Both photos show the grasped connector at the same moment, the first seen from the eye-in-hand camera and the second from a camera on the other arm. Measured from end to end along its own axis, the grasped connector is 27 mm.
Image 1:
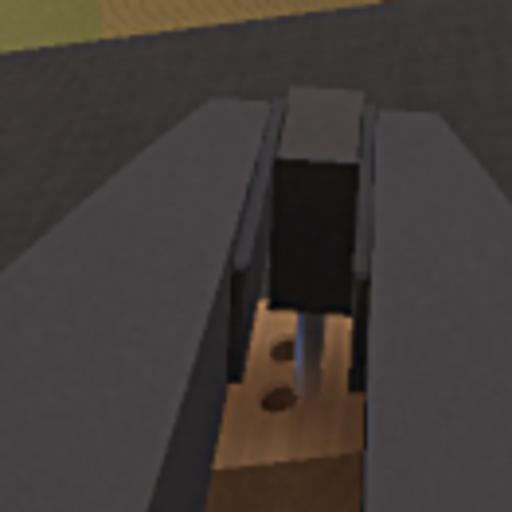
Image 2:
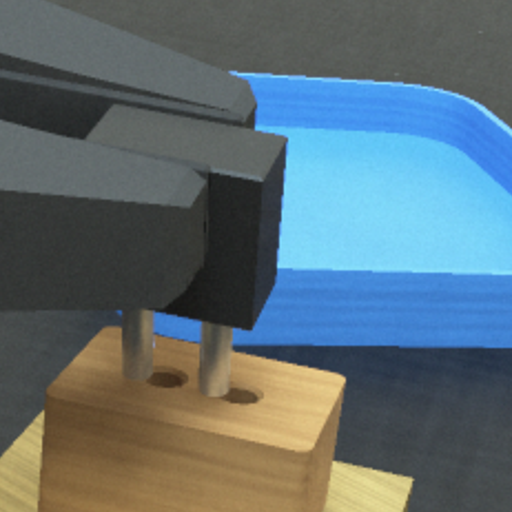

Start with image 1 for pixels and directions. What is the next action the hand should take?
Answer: Swing the grasped connector's tail end 11° left and 2° away from the camera, pivoting on its leading end. Move the grasped connector 3 mm left and 2 mm away from the camera. Then guide it straight in.
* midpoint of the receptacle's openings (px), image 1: [283, 370]
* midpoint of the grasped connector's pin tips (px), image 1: [310, 363]
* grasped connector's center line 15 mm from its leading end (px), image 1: [317, 227]
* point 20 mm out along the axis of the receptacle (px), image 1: [259, 192]
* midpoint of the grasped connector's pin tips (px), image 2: [175, 379]
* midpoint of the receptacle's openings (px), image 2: [201, 384]
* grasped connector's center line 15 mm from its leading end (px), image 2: [180, 251]
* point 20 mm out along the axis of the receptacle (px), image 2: [222, 200]
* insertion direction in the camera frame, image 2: [-0.13, 0.90, 0.41]
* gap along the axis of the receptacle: 2 mm
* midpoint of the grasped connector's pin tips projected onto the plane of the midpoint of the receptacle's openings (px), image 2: [173, 394]
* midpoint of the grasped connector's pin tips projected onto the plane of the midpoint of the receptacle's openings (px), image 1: [312, 378]

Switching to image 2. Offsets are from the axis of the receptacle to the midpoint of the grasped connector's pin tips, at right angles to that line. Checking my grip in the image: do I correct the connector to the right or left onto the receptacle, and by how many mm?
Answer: Right, 3 mm
